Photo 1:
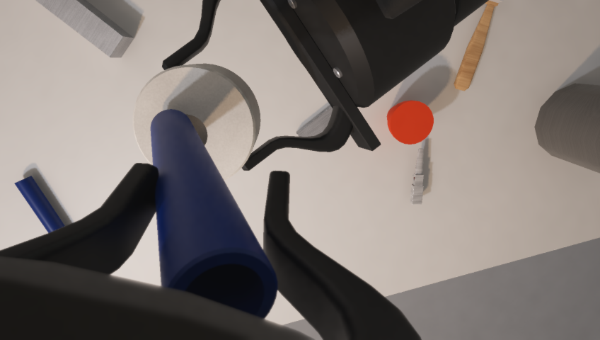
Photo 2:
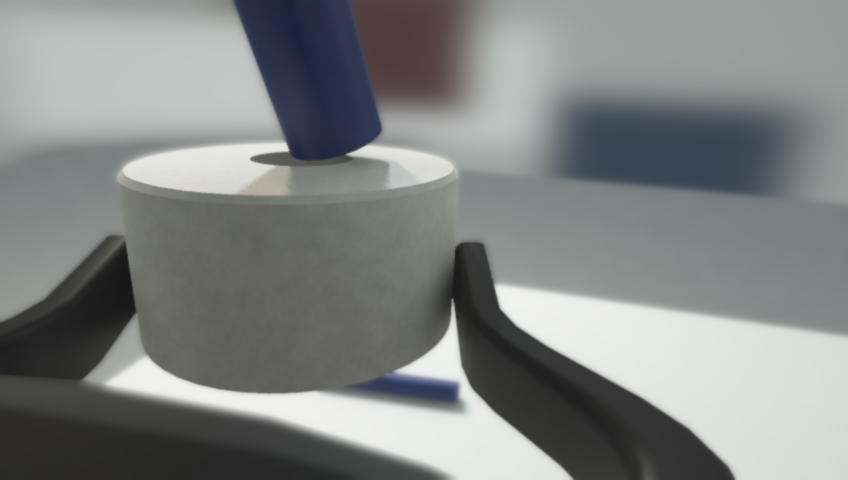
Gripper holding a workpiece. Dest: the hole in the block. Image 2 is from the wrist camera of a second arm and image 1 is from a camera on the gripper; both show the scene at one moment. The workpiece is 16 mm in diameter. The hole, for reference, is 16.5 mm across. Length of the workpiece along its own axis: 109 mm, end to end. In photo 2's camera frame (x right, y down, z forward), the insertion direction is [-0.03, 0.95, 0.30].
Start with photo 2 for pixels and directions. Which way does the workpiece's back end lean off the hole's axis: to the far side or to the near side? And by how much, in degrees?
near side, 14°

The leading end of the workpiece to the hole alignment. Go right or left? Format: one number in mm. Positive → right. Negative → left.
-6

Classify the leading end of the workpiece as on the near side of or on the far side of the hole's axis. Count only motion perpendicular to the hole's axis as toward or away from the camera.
far side

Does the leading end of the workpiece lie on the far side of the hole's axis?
yes
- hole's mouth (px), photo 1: (187, 134)
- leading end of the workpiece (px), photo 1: (171, 129)
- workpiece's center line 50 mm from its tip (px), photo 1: (183, 168)
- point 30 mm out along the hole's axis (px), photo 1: (162, 153)
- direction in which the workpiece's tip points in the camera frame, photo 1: [-0.37, -0.32, 0.87]
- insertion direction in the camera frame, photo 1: [-0.01, -0.30, 0.95]
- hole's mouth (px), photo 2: (302, 158)
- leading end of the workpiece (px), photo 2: (336, 138)
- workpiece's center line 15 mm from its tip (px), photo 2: (307, 46)
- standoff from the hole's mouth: 3 mm
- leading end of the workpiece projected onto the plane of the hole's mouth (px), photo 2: (336, 156)
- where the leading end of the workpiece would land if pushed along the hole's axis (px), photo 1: (174, 127)

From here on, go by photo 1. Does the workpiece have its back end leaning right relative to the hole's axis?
yes

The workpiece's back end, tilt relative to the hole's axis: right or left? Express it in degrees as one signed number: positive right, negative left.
+21
